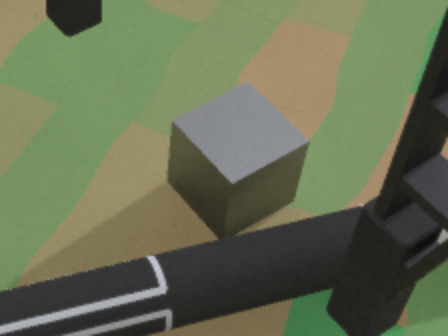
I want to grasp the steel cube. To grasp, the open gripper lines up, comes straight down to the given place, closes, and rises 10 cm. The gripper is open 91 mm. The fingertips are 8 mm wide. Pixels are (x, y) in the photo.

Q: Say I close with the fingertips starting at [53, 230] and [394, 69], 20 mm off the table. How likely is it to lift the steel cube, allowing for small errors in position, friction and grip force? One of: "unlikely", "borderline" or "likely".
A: borderline
